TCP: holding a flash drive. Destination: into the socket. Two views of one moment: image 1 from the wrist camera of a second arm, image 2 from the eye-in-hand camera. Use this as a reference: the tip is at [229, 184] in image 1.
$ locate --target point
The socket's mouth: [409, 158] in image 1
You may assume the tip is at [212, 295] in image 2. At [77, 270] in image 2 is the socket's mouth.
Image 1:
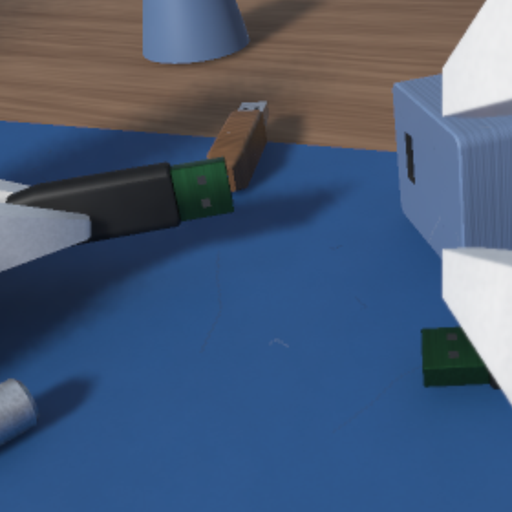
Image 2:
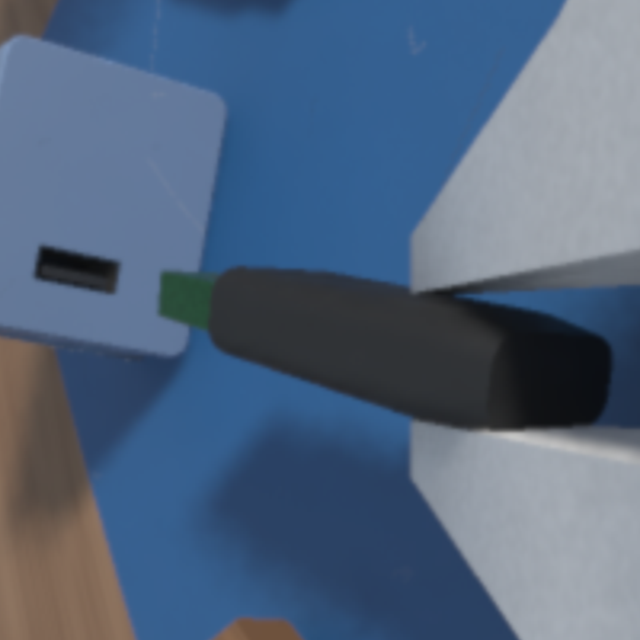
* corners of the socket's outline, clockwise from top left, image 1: [404, 130], [411, 137], [415, 185], [408, 177]
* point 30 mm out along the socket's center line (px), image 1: [284, 185]
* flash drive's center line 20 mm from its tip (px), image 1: [138, 200]
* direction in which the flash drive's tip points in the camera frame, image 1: [0.97, -0.18, 0.15]
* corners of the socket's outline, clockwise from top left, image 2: [39, 243], [121, 261], [115, 295], [32, 278]
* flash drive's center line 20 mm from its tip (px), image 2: [325, 323]
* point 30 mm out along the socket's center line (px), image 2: [178, 263]
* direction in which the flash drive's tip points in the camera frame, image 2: [-0.57, -0.17, 0.80]
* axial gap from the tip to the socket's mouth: 41.4 mm
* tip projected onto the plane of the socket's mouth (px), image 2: [63, 296]
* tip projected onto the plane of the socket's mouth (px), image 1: [403, 146]
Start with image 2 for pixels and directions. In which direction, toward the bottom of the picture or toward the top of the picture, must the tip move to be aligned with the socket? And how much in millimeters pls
3.5 mm up
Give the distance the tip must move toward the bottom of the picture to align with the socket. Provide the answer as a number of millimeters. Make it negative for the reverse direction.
-3.5
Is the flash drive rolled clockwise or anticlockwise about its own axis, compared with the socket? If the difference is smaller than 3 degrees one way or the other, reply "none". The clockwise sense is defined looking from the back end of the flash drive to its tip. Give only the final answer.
anticlockwise
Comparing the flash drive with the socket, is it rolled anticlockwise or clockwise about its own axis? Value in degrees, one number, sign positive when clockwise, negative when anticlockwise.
-9
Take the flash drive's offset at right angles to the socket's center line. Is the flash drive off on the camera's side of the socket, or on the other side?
the camera's side
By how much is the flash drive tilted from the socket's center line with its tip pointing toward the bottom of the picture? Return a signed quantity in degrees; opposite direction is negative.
-7
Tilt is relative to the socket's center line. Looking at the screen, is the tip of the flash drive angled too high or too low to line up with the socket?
Too high
